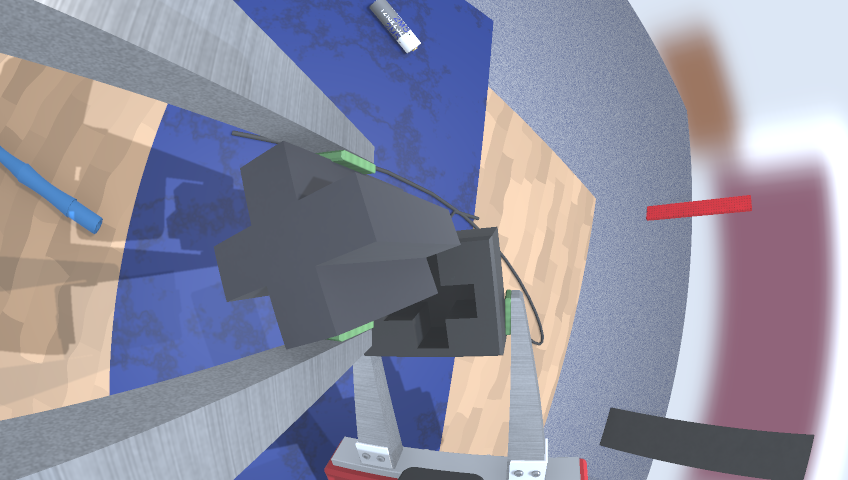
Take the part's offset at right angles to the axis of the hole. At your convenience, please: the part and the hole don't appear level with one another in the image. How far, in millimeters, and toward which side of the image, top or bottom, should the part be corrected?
Toward the bottom, 21.0 mm

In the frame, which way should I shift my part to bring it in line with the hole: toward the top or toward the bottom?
bottom

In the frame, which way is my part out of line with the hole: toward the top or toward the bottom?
top

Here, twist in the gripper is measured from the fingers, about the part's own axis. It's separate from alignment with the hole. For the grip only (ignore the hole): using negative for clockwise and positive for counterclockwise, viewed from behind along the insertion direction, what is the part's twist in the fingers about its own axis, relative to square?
20.2°

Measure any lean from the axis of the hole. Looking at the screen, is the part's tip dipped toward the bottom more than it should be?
Yes

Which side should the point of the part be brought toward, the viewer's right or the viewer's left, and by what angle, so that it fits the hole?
The viewer's left, 1.9°

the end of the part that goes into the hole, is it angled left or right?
right

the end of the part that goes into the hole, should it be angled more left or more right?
left

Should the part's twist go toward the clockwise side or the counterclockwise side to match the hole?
clockwise

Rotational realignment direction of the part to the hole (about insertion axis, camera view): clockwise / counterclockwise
clockwise

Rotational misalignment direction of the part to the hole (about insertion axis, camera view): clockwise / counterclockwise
counterclockwise

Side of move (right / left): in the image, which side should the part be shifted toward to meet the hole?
Right

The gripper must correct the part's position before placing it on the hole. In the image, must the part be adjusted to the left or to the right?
To the right
